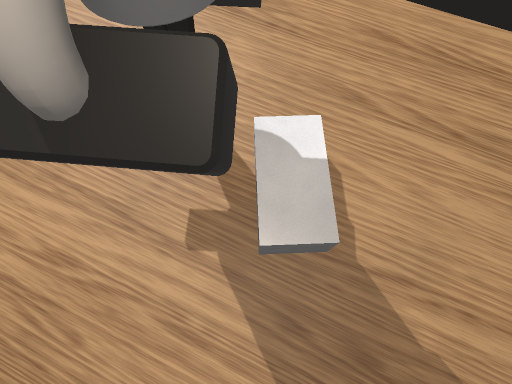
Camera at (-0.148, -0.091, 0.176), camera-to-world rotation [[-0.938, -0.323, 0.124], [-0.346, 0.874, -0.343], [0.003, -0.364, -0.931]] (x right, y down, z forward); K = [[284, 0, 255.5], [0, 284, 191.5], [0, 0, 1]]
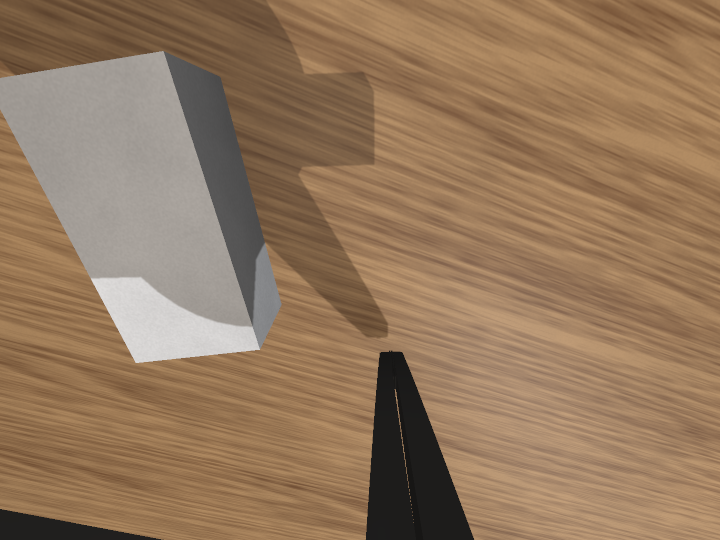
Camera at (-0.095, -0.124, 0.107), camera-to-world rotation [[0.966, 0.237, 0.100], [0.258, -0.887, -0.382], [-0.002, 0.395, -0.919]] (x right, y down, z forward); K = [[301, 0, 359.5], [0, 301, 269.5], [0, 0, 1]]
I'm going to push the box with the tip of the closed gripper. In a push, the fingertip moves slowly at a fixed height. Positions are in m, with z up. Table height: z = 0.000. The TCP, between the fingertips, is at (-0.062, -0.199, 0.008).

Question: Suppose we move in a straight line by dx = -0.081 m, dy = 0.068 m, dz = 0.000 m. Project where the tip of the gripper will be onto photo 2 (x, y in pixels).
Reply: (198, 122)

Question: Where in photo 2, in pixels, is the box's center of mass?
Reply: (176, 225)

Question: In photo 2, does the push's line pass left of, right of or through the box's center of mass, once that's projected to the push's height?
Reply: Right of it

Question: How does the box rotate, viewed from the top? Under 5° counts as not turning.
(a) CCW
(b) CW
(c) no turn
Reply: a

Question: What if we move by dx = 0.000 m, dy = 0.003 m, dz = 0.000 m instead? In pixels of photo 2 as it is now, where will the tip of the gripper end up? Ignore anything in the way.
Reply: (392, 351)
